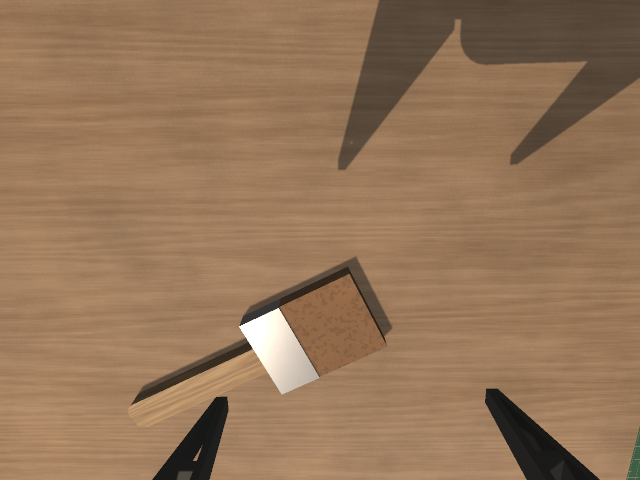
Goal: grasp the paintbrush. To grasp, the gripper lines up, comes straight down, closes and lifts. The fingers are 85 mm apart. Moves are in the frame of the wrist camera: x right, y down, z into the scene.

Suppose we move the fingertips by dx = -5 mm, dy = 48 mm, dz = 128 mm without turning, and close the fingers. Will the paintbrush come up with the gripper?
No.

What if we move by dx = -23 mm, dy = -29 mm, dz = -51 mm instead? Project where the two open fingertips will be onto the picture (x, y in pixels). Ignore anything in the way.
(68, 356) and (471, 343)

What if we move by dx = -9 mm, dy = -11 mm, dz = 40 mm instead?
(227, 341) and (428, 335)
